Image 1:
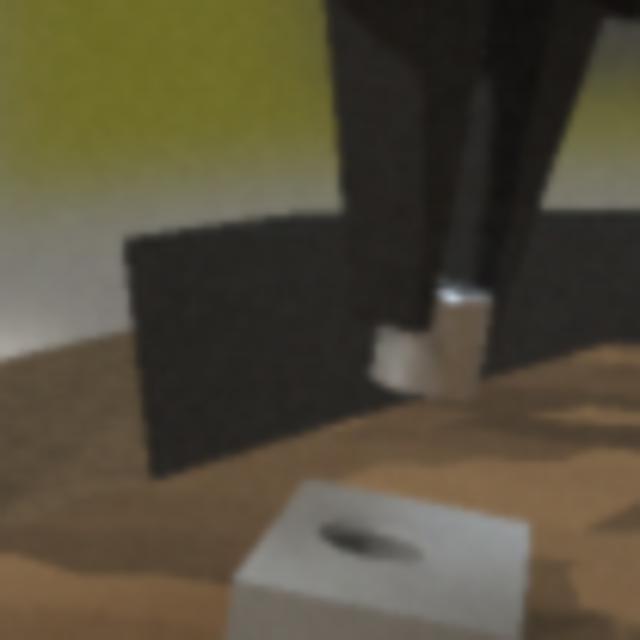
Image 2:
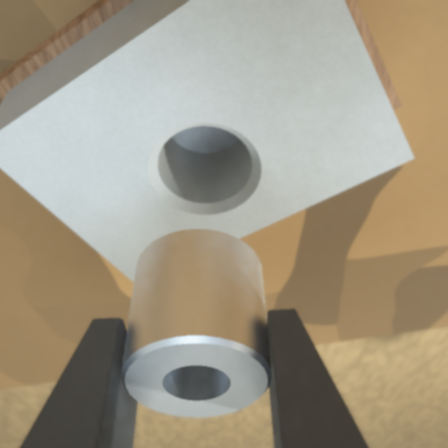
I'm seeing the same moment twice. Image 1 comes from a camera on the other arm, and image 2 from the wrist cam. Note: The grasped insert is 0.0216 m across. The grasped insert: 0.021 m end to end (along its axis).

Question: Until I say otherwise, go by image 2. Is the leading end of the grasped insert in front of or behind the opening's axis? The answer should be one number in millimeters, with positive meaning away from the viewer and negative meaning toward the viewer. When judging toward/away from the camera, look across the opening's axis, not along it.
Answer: -5
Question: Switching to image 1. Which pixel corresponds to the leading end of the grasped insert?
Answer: (424, 384)
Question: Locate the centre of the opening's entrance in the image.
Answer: (377, 540)
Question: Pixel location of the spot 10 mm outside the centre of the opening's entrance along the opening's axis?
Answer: (384, 496)
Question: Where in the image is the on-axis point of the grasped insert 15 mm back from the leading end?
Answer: (435, 313)
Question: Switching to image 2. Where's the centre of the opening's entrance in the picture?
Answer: (204, 172)
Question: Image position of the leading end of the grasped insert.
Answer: (199, 274)
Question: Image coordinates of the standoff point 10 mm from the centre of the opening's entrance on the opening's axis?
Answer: (204, 200)
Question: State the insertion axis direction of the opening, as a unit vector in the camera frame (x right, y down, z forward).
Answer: [-0.02, -0.70, 0.71]
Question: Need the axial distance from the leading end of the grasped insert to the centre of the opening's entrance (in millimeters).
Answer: 36 mm
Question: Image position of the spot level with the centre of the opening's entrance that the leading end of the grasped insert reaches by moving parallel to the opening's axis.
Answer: (202, 154)
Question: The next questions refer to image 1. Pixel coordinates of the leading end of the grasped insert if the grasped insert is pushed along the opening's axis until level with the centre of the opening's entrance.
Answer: (396, 547)
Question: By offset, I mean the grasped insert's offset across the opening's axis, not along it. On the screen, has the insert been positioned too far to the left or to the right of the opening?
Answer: It has been positioned too far to the right.
